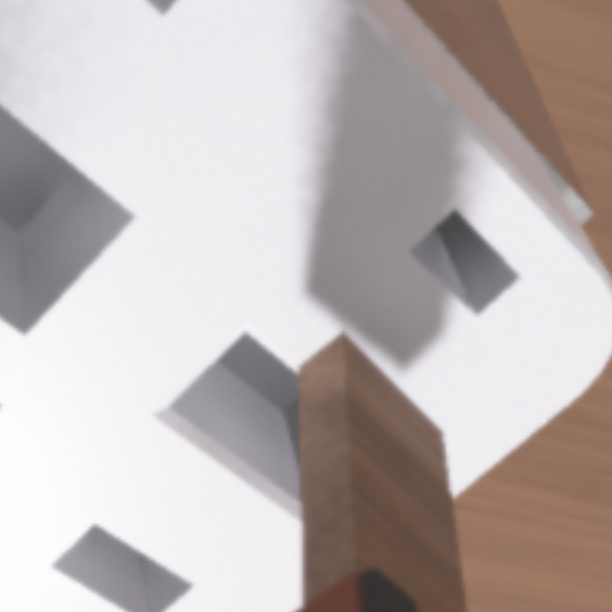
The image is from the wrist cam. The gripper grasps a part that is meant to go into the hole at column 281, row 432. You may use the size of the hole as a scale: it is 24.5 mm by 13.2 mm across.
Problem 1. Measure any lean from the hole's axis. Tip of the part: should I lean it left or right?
Left.
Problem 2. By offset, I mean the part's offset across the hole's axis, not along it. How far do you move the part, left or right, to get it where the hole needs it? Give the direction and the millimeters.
11.3 mm left
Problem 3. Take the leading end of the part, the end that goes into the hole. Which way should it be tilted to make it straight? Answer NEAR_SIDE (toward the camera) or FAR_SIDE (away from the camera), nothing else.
NEAR_SIDE
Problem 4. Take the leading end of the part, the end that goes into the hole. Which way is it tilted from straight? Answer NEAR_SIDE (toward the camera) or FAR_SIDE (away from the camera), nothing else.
FAR_SIDE
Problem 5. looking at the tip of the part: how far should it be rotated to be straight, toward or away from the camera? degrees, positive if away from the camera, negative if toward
-2°
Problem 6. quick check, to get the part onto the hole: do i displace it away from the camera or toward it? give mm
away from the camera, 6.0 mm
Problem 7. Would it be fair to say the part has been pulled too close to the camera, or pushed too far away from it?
pulled
